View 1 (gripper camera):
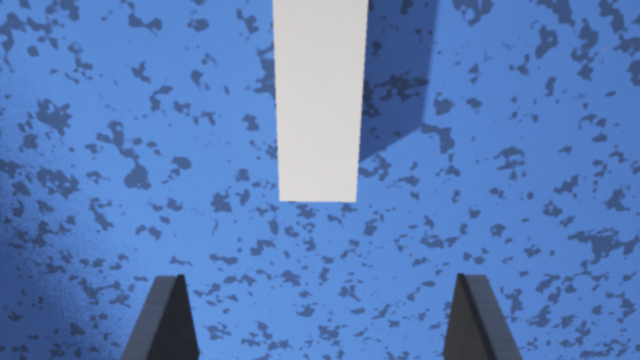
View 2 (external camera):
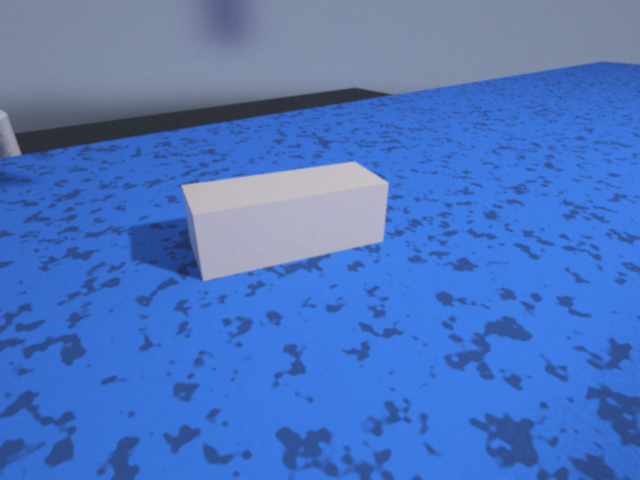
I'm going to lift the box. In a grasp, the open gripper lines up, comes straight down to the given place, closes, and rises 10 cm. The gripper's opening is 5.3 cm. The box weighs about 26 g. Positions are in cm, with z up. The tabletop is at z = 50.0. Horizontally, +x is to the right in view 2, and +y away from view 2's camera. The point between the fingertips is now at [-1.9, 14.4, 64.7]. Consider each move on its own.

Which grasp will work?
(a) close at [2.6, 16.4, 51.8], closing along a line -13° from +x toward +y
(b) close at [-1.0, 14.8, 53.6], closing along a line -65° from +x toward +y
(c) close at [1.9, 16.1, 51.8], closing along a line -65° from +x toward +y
(c)

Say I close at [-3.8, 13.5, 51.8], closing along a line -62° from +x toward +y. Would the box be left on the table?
No.

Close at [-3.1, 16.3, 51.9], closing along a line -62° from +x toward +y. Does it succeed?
No.

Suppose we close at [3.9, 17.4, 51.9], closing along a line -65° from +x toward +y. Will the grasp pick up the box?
No.

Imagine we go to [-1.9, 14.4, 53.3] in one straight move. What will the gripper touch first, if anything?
Nothing

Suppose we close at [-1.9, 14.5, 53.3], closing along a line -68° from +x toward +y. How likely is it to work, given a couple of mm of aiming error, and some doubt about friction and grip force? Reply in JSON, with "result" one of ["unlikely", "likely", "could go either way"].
{"result": "could go either way"}

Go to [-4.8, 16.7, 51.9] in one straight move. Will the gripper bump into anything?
Yes

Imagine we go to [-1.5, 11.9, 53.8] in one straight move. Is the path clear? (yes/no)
yes
